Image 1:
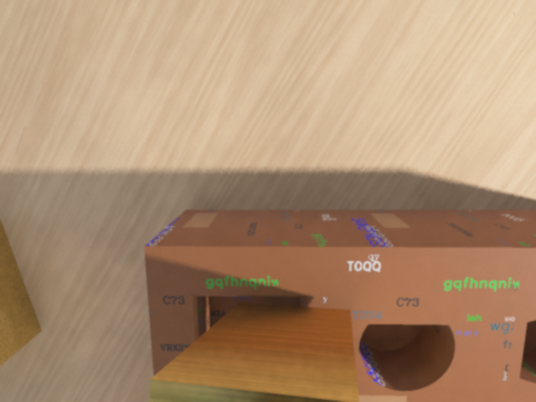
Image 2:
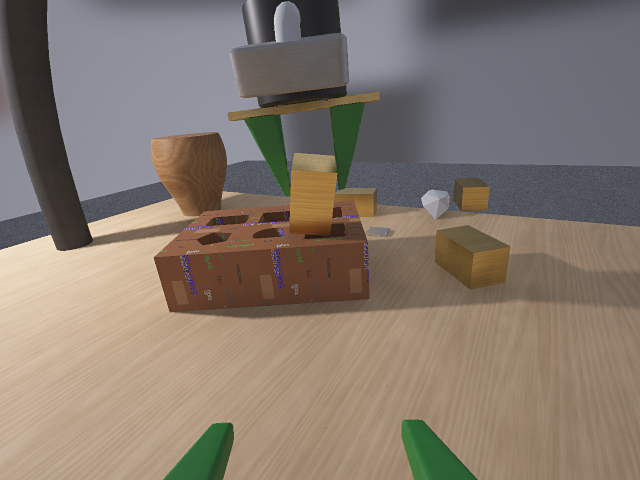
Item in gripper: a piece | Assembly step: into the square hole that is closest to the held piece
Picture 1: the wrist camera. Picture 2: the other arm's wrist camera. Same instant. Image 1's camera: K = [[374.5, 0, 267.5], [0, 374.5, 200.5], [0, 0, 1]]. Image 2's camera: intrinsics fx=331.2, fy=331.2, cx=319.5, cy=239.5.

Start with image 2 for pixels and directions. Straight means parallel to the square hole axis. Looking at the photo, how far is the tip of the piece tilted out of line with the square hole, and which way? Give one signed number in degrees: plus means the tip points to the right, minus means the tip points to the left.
-9°
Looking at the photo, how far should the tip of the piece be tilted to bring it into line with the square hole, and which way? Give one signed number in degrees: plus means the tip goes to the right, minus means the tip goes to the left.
9°
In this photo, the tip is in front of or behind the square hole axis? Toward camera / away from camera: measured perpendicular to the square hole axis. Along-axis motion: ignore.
Behind
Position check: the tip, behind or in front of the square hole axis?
Behind
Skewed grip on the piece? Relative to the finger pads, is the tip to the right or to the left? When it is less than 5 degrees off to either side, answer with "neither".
Left
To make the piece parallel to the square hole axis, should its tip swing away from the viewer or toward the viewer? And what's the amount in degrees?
14 degrees toward
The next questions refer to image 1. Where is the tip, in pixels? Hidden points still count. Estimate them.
(292, 362)
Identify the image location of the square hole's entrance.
(250, 347)
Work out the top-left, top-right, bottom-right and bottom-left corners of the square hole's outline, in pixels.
(195, 297), (304, 298), (303, 394), (200, 393)
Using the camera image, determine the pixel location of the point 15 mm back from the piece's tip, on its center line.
(285, 383)
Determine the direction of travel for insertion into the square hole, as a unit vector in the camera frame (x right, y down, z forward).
[0.03, -0.19, 0.98]
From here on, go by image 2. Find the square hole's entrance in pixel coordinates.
(325, 229)
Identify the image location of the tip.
(310, 223)
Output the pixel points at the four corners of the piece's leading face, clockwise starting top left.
(292, 212), (329, 215), (329, 236), (289, 233)
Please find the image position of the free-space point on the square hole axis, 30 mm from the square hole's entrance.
(323, 197)
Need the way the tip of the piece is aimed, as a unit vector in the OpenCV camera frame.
[-0.08, 0.81, 0.58]
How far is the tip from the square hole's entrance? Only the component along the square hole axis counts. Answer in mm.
6.9 mm
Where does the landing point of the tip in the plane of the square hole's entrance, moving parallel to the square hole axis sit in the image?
(310, 230)
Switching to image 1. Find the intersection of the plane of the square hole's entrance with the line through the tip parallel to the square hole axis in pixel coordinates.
(292, 349)
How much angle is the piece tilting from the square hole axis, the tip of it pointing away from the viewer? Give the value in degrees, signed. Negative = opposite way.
13
